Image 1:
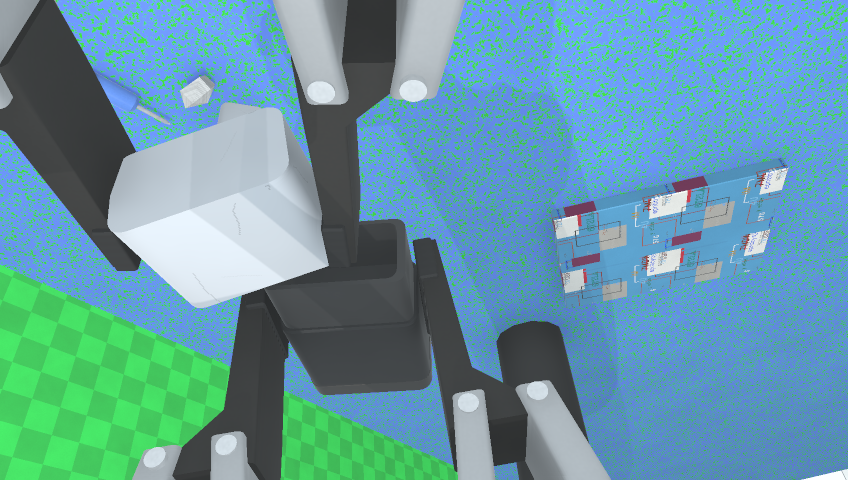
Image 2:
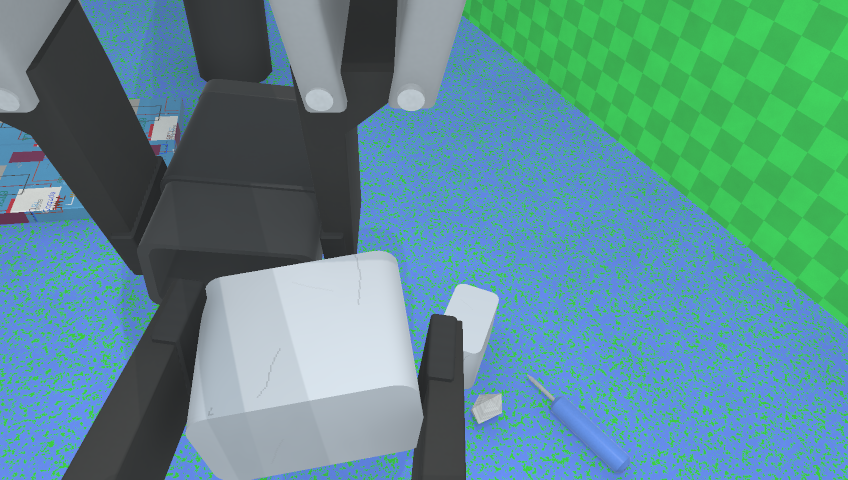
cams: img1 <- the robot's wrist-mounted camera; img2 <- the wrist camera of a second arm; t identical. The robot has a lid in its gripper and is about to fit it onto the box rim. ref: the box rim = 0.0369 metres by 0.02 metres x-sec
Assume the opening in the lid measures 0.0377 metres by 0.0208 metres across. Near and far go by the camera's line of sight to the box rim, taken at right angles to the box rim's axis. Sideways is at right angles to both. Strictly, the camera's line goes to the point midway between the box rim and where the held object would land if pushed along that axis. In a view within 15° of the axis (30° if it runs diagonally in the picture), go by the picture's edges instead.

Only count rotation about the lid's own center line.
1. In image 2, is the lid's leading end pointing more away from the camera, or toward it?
away

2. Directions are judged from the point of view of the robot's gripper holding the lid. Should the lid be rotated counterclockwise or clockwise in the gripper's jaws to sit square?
clockwise

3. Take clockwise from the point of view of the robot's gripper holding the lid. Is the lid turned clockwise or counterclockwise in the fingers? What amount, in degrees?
counterclockwise, 13°

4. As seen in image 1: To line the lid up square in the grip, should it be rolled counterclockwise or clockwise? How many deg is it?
clockwise, 13°

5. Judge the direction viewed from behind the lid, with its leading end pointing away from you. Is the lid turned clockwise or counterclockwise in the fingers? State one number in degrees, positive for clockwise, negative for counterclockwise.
-13
